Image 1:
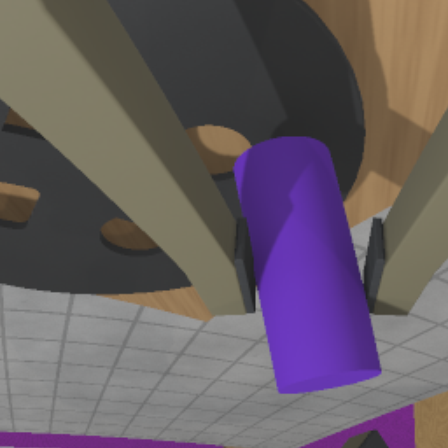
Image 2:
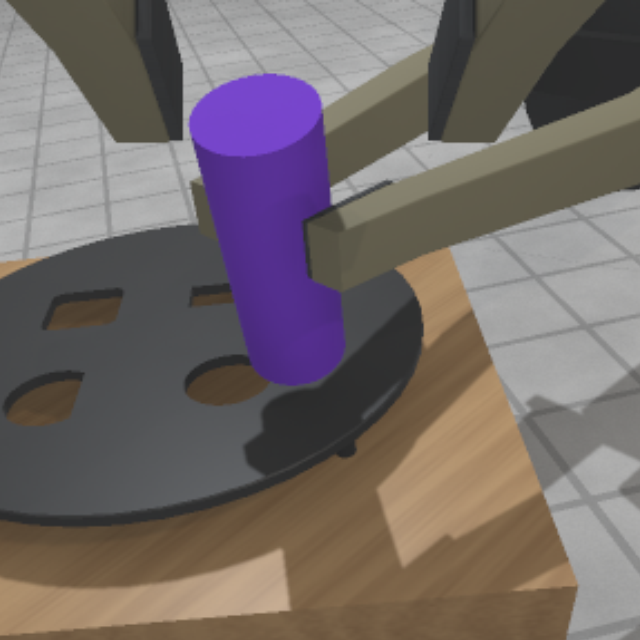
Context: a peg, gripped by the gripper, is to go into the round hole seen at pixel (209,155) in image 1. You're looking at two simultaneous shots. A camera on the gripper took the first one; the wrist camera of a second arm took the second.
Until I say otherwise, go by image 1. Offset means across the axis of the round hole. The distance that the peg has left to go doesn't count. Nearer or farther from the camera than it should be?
nearer
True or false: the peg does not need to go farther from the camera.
False
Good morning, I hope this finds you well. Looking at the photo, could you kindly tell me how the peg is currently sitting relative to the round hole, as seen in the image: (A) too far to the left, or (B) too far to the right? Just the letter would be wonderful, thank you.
B
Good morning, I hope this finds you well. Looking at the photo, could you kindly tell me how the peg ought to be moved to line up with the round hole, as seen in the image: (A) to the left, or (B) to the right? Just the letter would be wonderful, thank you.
A
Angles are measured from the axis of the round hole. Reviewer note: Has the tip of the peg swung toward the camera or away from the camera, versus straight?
The tip has swung 10° toward the camera.
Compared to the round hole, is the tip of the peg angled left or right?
Left.
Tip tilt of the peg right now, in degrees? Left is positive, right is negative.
+13°
